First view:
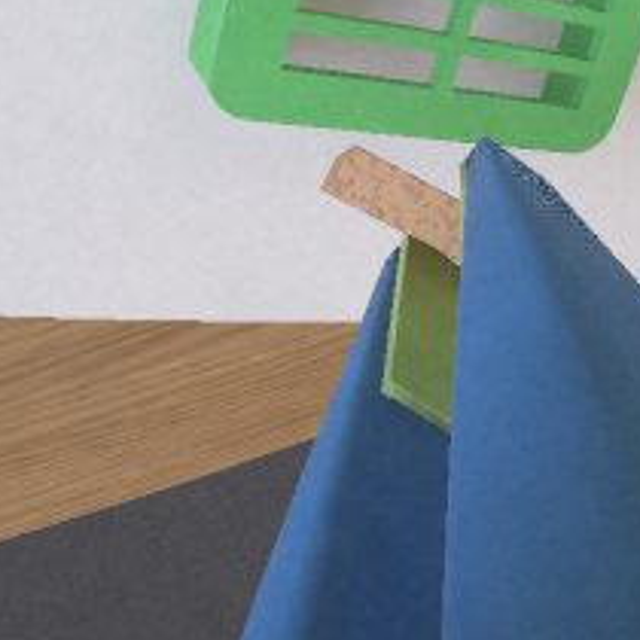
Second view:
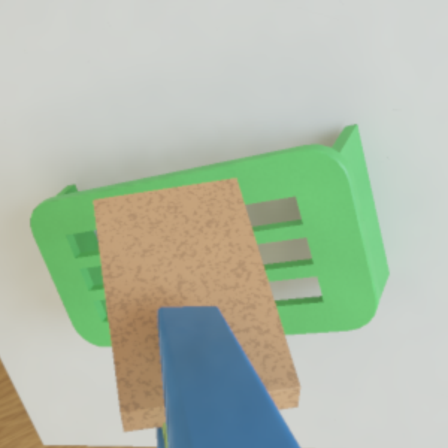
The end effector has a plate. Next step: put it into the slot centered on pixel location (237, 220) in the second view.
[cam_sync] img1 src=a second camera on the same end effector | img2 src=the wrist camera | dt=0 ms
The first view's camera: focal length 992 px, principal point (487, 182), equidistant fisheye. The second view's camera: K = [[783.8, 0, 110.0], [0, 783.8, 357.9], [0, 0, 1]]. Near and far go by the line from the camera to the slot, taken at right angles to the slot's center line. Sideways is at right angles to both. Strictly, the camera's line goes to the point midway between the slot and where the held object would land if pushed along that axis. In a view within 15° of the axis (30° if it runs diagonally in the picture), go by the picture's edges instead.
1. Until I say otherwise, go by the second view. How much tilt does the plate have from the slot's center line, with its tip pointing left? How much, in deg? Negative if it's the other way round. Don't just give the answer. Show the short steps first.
Tip at (165, 199)
20 mm back along its center line: (179, 265)
If it were straight, that would be at (125, 243)
The difference has a component of 56.2 px right
At about 5.14 px/mm, that's 56.2 / 5.14 = 10.9 mm
Its tail end leans asin(10.9 / 20) = 33° that way, so its tip points left
Answer: +33
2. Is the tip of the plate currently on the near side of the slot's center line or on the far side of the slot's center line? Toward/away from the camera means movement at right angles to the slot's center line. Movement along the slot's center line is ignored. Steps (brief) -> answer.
The second view: tip at (165, 199), slot at (237, 220)
The first view: tip at (407, 215), slot at (366, 61)
Let g be the gap along the axis, d the offset away from the second view's camera, and s the offset to the right in the second view
s ≈ -15.6 mm
In the second view it looks 5.1 mm out along the axis: 0.53 g + 0.84 d + 0.06 s = 5.1
In the first view it looks 14.0 mm across the axis (down is positive): -0.93 d - 0.37 s = 14.0
Solving: g = 25.4 mm, d = -8.8 mm
Answer: near side
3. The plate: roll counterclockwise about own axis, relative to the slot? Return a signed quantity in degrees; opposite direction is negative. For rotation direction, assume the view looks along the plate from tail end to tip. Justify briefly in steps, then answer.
Across its tip, its midline runs from (94, 210) to (236, 188)
Matched to the slot, that would run from (101, 226) to (232, 171)
So it's rolled about 18° clockwise
Answer: -18
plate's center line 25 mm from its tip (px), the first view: (426, 220)
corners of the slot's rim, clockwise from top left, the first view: (290, 30), (446, 53), (435, 89), (280, 69)
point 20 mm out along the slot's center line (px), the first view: (411, 103)
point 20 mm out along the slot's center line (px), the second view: (208, 259)
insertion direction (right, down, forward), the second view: [0.43, -0.57, 0.70]
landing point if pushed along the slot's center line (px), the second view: (207, 153)
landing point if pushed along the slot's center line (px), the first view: (352, 151)
